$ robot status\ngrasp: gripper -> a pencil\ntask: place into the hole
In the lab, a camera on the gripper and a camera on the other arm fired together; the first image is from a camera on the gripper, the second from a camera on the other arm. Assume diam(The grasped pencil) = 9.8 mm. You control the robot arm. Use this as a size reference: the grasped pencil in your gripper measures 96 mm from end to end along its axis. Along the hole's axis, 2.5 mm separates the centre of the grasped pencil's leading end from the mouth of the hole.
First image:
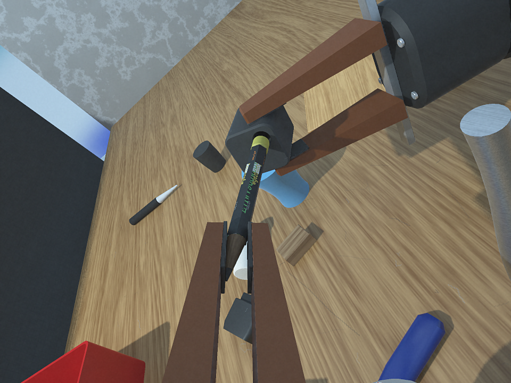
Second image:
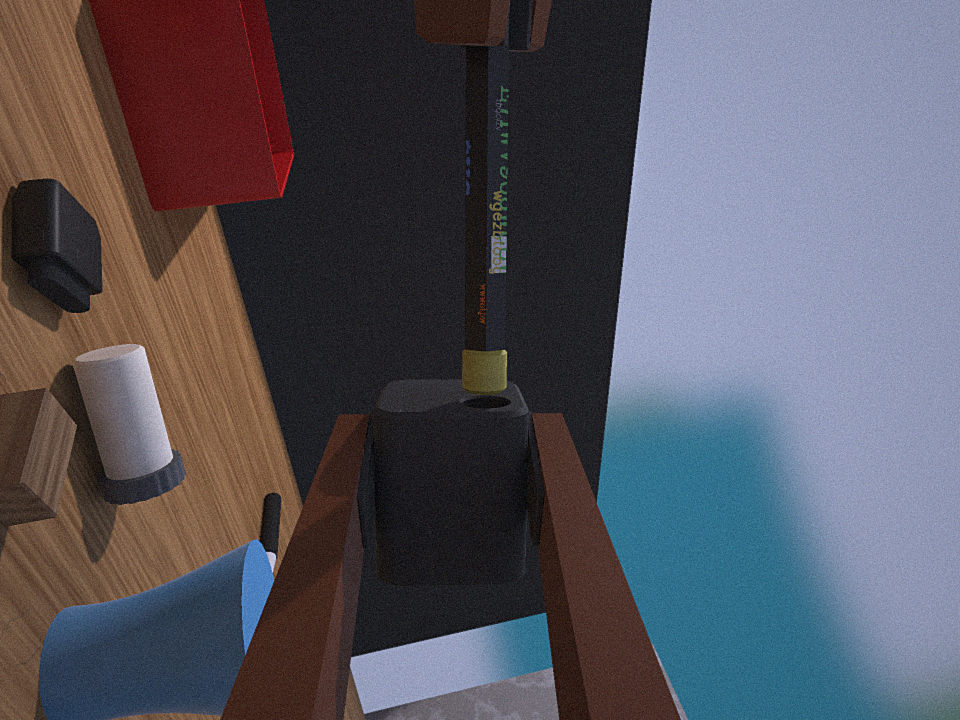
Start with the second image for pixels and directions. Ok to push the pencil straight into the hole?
Yes. It's lined up and straight, so slide it straight in.
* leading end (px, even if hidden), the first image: (261,141)
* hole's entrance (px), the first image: (262,139)
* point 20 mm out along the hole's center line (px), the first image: (257,159)
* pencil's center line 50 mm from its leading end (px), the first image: (246,199)
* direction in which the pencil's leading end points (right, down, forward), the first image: [0.15, -0.65, 0.74]
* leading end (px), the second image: (484,390)
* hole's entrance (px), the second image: (485,401)
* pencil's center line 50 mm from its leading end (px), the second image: (486,156)
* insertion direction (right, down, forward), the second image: [-0.01, 0.99, 0.17]
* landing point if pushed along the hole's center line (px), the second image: (484,401)
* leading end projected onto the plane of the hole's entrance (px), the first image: (262,139)
